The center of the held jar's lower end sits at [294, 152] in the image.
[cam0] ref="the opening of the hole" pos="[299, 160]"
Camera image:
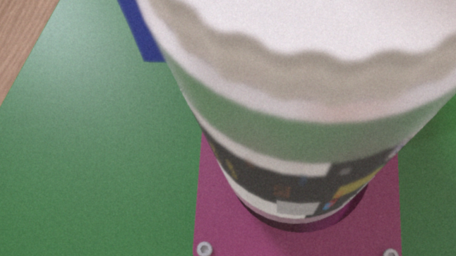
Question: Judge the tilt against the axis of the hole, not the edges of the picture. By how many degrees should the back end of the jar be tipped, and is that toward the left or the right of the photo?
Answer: 3°, toward the right.
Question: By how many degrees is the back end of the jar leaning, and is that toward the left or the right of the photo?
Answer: 3°, toward the left.
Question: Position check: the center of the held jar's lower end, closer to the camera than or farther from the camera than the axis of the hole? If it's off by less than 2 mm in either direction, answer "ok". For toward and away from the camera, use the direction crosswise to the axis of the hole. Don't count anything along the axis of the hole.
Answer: ok
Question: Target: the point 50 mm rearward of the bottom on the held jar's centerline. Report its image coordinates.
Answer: [302, 103]
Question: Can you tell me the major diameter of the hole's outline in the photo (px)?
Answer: 144 px
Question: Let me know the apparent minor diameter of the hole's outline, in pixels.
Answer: 137 px
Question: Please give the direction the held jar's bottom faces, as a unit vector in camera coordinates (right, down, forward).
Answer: [0.01, 0.22, 0.97]
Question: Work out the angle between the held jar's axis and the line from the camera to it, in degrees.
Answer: 18 degrees
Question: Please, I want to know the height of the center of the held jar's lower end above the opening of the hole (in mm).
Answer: 12.5 mm
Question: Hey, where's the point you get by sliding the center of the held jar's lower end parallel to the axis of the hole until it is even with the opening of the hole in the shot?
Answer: [292, 160]
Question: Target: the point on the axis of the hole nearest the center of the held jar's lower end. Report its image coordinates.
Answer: [302, 152]
